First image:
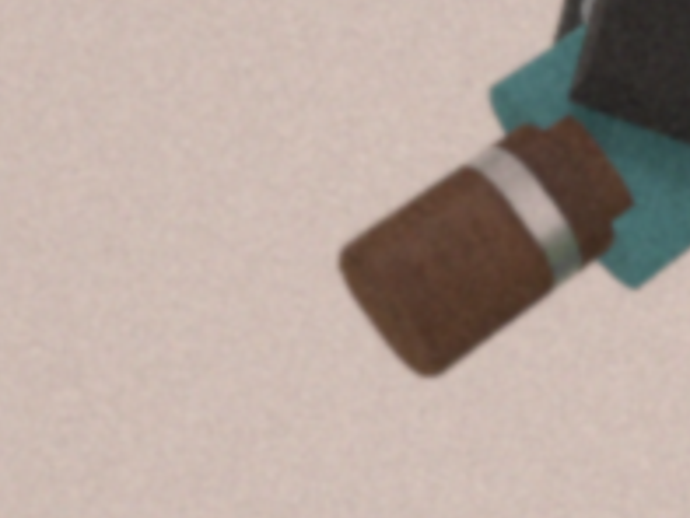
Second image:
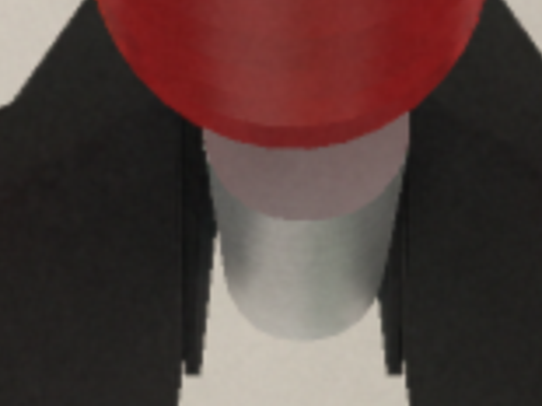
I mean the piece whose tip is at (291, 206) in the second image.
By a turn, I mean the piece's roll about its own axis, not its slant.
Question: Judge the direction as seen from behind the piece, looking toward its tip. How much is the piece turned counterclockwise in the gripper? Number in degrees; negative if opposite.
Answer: 5

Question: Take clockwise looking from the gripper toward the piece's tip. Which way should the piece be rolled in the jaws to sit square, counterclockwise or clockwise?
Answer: clockwise

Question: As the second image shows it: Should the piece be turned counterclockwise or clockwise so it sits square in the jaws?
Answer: clockwise

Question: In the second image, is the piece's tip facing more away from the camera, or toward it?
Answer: away

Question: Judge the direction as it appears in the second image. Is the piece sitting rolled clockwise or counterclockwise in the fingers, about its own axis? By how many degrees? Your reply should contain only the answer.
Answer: 5° counterclockwise
